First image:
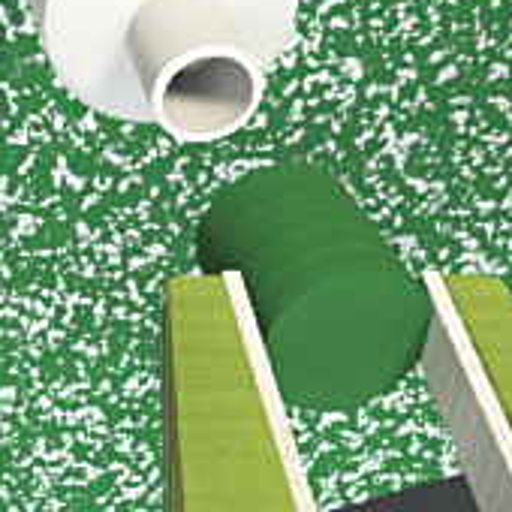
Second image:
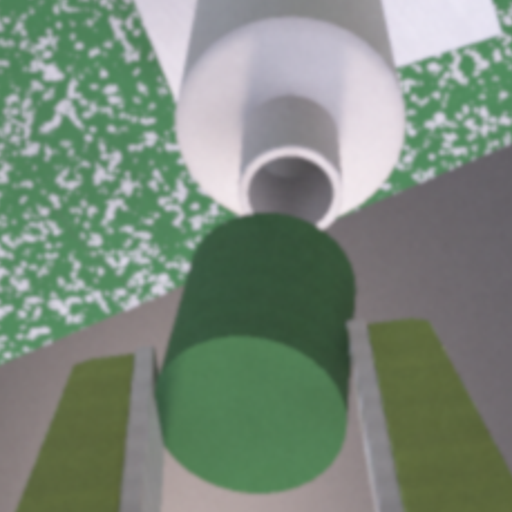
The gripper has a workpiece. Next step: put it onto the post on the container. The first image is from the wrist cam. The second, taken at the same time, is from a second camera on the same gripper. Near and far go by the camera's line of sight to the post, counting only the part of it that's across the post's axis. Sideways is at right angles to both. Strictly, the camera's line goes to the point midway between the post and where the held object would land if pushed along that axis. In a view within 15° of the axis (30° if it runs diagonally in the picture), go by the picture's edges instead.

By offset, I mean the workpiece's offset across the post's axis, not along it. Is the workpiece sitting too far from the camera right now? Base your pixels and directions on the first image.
Yes
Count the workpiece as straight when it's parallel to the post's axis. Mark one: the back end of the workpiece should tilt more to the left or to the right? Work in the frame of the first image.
left
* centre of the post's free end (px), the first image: x=208, y=95
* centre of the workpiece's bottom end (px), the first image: x=272, y=229
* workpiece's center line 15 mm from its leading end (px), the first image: x=332, y=319
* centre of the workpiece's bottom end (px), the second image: x=272, y=282
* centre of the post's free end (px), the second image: x=290, y=194
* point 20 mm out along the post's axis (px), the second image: x=291, y=296
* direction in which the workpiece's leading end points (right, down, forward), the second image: [0.12, -0.38, 0.92]
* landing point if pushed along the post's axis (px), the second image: x=274, y=175
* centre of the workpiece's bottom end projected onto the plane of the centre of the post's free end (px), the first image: x=219, y=115
